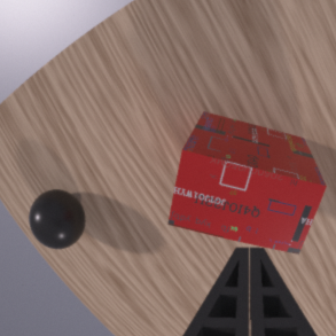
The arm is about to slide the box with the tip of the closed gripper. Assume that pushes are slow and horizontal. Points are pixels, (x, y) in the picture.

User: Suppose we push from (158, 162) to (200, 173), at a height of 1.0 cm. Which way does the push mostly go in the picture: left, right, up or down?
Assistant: right

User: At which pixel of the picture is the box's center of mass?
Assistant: (245, 175)

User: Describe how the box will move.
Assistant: It slides, and turns counterclockwise by about 15° (seen from above).
